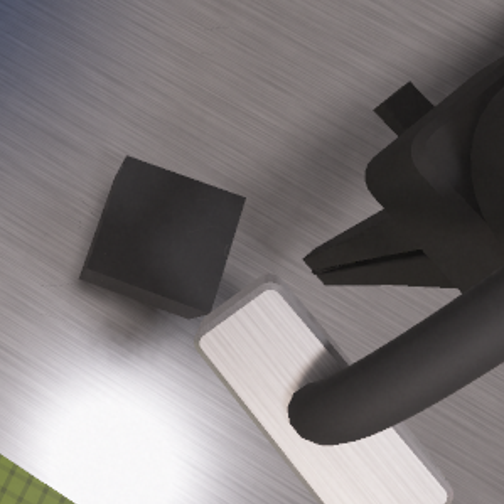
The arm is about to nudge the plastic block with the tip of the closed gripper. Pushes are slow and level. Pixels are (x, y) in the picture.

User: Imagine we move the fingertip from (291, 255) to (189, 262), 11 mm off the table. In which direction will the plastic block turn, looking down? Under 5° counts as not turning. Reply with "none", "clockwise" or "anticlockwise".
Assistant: clockwise
